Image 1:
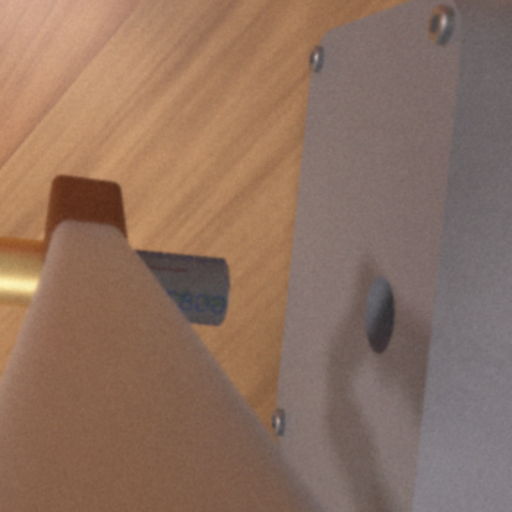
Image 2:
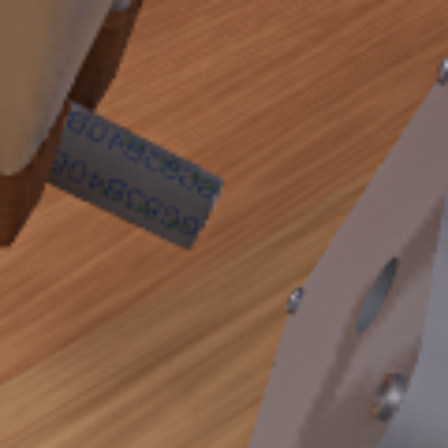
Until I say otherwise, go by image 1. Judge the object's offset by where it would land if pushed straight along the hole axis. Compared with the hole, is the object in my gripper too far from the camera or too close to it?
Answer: It's too far from the camera.

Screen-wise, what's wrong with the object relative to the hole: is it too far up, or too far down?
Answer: It's too far up on the screen.
